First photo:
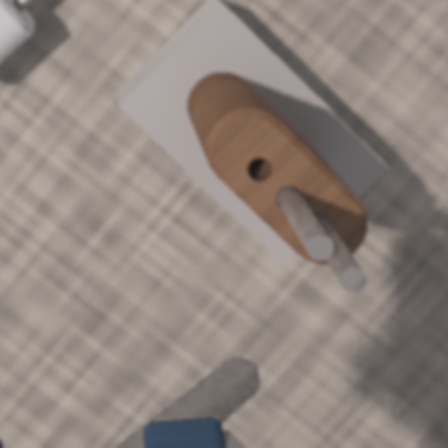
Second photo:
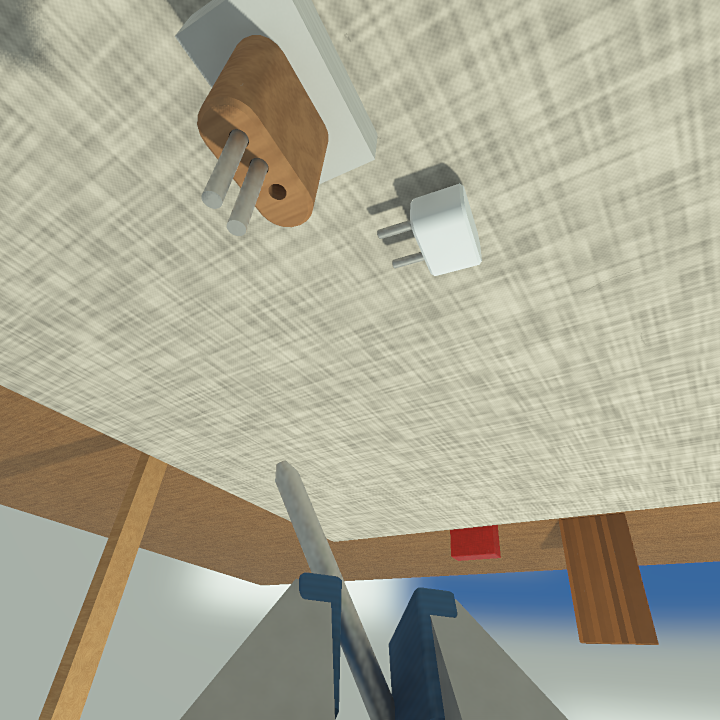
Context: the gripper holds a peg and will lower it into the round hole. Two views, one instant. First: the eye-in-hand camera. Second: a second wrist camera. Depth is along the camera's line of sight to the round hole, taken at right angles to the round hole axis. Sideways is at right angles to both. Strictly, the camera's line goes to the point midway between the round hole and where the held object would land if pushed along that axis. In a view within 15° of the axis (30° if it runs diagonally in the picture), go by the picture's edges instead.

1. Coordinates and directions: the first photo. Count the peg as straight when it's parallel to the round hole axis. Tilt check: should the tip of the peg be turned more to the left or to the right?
left

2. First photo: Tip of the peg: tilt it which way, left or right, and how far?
27° to the left

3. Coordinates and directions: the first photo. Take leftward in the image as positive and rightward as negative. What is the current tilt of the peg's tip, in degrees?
-27°

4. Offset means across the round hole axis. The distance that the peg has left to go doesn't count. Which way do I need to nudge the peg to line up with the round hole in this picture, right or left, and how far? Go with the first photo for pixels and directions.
Right, 14.6 mm

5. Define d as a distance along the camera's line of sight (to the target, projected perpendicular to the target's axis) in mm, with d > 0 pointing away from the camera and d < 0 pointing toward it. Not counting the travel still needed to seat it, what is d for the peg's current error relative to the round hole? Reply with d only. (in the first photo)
-7.8

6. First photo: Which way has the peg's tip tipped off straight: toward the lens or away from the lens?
Away from the lens, by 22°.
